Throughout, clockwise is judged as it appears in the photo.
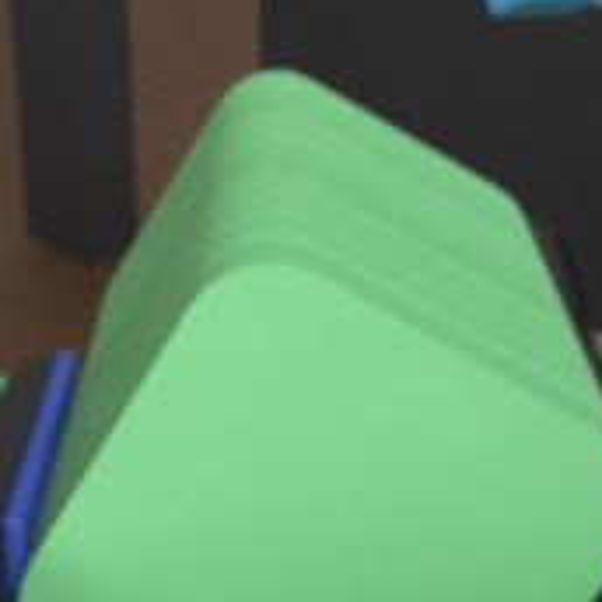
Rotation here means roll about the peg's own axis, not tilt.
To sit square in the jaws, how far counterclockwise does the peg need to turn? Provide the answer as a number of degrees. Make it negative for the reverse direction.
+31
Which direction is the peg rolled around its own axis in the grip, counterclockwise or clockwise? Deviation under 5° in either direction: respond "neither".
clockwise
